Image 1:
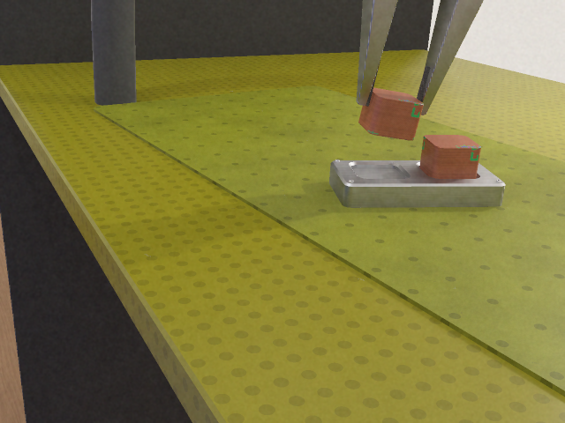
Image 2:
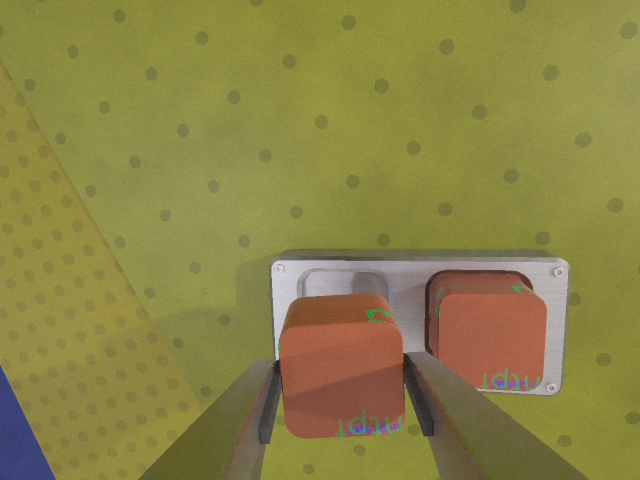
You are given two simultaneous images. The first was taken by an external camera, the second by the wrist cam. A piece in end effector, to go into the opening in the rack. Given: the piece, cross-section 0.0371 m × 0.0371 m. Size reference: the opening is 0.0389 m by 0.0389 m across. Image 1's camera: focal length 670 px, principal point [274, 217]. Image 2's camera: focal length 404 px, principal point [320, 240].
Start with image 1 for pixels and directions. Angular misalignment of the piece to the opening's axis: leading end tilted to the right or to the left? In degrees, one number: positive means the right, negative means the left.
-9

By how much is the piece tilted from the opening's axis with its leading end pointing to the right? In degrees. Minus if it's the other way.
-9

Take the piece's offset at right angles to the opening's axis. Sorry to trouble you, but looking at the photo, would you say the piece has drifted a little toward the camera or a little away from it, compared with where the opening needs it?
away

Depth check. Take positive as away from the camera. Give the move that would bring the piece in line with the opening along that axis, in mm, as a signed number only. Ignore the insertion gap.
-1.2

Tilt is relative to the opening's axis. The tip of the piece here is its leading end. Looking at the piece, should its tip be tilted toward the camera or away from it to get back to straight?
away
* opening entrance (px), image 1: [379, 169]
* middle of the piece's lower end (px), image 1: [385, 131]
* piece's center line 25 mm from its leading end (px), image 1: [393, 99]
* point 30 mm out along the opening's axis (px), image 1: [383, 132]
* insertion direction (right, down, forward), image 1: [-0.04, 0.92, 0.38]
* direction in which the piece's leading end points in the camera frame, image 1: [-0.19, 0.91, 0.36]
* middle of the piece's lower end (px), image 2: [340, 342]
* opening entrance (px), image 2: [344, 315]
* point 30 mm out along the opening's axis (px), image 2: [335, 342]
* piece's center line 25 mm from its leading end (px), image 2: [342, 376]
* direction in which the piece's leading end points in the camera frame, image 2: [0.02, -0.17, 0.99]
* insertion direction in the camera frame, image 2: [0.18, -0.16, 0.97]
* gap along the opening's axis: 31.2 mm
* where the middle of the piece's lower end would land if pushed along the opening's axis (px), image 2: [348, 314]
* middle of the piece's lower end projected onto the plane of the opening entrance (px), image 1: [381, 169]

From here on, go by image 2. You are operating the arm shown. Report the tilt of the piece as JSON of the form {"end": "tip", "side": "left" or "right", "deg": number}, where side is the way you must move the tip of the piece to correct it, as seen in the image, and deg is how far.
{"end": "tip", "side": "right", "deg": 9}
